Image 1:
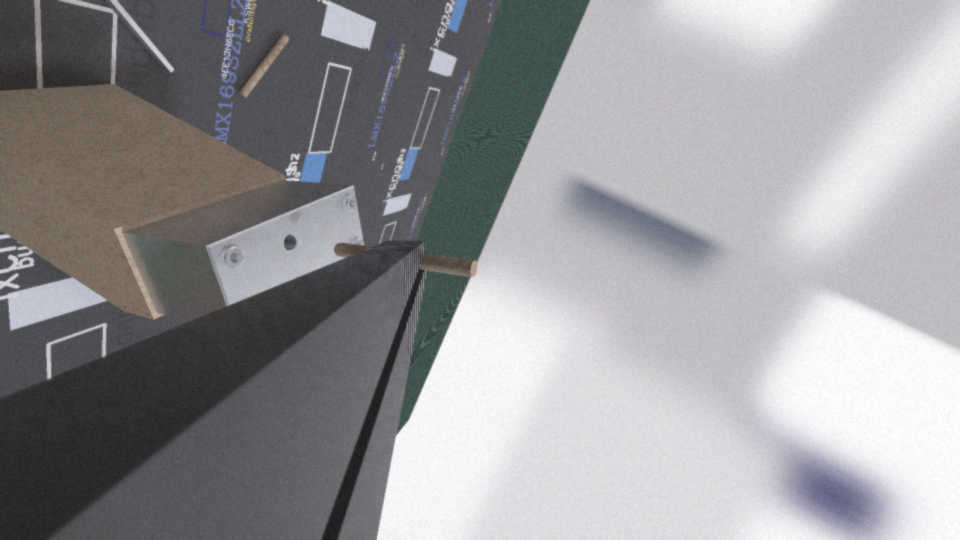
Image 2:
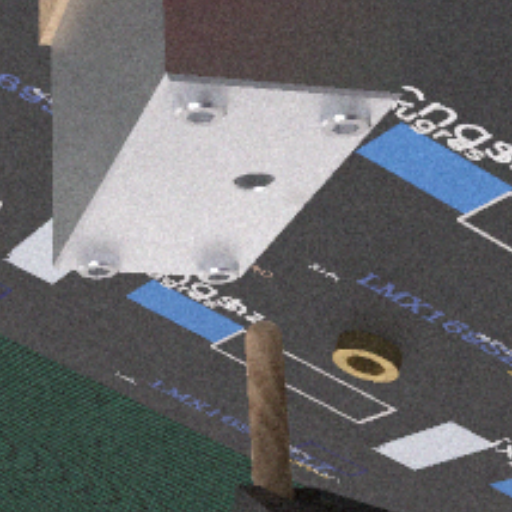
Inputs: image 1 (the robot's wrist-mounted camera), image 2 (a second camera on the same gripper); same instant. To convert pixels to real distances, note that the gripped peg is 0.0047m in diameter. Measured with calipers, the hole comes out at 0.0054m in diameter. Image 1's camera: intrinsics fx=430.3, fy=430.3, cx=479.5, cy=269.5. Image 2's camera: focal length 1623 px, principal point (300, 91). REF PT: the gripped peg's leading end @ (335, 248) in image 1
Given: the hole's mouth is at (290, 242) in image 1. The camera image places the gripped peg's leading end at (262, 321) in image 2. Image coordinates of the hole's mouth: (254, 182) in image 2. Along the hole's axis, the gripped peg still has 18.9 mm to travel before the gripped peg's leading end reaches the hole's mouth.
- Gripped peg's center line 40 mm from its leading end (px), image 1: (446, 264)
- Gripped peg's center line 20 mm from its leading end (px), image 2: (272, 481)
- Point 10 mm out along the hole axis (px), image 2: (258, 254)
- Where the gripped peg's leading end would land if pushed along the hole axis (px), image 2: (254, 182)
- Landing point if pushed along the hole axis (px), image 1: (291, 242)
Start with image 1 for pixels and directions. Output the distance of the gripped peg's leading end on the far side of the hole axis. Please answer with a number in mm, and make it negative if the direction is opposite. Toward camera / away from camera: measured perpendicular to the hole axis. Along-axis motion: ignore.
0.1
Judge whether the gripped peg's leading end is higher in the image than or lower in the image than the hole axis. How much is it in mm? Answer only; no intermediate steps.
Higher, 0.1 mm
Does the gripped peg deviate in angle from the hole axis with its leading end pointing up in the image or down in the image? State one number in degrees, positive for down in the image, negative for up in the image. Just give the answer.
0
